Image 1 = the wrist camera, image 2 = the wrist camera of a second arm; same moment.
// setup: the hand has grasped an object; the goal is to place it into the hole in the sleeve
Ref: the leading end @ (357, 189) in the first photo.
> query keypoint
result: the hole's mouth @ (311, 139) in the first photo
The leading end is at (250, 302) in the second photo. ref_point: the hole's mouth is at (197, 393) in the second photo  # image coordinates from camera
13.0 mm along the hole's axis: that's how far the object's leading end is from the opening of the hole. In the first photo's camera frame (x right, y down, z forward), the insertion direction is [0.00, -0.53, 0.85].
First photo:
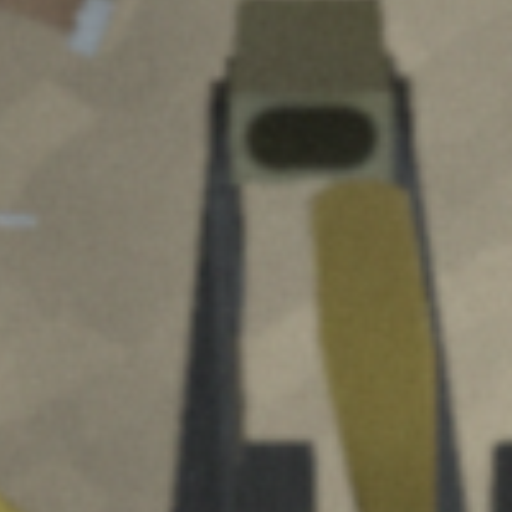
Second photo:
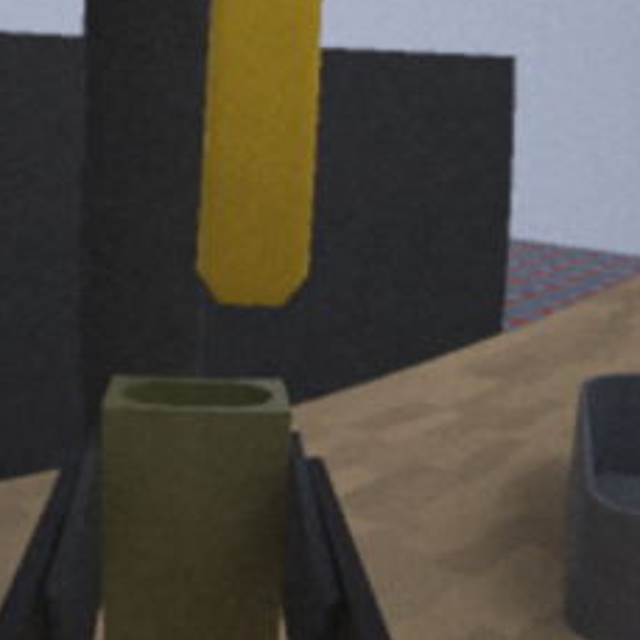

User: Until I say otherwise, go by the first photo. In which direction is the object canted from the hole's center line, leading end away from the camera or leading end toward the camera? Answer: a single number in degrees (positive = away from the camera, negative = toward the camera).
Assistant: -2

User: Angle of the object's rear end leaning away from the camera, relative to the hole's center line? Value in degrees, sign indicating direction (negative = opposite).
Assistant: 2

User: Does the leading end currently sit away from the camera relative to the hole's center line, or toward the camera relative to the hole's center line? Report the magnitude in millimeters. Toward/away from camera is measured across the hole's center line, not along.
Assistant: away, 1.7 mm

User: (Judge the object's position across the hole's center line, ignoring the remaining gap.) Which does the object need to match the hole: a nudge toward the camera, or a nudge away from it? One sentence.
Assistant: It needs a nudge toward the camera.

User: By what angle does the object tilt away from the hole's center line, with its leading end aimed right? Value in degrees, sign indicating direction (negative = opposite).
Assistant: -2

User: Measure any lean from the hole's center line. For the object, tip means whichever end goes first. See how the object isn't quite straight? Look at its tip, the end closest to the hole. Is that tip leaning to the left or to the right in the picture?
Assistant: Left
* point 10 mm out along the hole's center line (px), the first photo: (311, 170)
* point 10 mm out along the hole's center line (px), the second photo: (199, 321)
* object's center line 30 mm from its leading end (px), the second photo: (263, 67)
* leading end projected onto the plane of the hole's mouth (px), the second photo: (247, 398)
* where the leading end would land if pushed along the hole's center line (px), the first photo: (355, 147)
